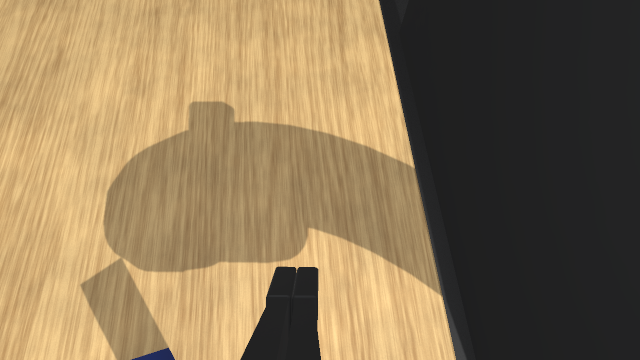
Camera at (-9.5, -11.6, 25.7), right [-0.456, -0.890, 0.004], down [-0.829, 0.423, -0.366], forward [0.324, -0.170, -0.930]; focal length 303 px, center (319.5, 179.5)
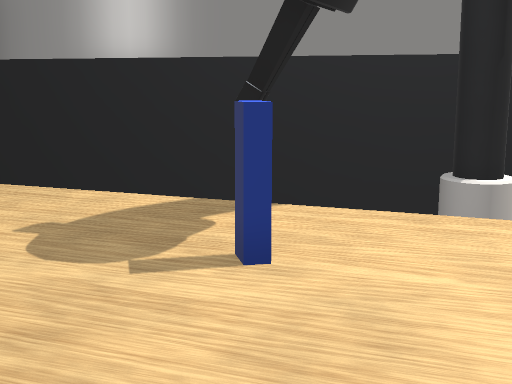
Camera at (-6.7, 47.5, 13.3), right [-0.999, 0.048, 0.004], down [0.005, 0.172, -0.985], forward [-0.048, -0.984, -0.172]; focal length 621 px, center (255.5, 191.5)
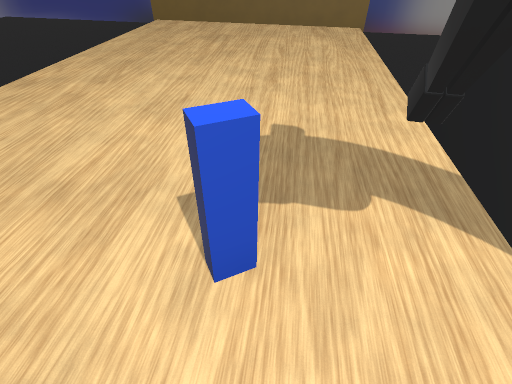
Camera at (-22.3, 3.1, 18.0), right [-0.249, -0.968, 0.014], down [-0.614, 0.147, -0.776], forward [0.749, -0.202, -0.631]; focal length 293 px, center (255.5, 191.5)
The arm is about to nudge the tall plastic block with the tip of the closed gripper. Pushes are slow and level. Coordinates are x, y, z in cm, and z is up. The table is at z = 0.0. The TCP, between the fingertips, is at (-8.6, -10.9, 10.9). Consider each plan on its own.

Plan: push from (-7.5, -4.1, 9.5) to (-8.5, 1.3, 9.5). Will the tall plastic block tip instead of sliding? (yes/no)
yes

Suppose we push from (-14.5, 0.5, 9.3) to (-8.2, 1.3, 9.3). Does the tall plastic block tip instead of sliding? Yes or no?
Yes

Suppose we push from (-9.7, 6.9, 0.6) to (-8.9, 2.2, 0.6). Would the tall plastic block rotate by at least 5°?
No.
